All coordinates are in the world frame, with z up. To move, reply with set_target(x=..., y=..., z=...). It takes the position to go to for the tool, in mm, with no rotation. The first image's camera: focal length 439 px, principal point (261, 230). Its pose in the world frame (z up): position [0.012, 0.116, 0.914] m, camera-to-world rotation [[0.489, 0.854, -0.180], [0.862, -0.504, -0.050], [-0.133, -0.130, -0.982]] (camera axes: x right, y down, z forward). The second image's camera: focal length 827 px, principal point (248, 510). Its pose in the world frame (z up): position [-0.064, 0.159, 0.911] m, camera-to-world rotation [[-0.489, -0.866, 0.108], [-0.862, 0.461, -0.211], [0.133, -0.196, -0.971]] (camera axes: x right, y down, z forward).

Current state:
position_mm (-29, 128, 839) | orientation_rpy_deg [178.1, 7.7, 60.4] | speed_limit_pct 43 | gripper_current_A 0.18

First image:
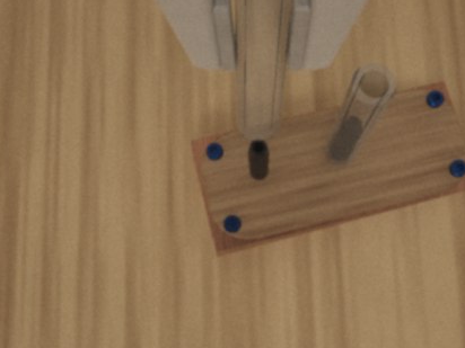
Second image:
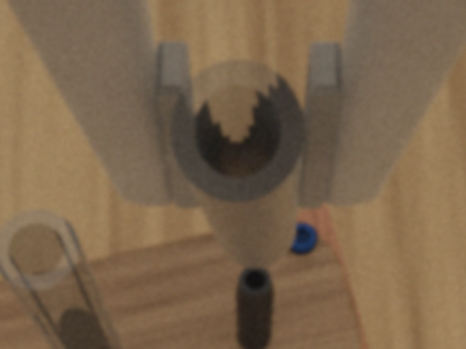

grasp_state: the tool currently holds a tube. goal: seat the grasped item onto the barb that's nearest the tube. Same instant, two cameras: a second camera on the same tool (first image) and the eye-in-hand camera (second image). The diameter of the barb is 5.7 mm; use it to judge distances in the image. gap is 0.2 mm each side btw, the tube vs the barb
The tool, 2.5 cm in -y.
set_target(x=-29, y=103, z=839)
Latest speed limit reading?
43%
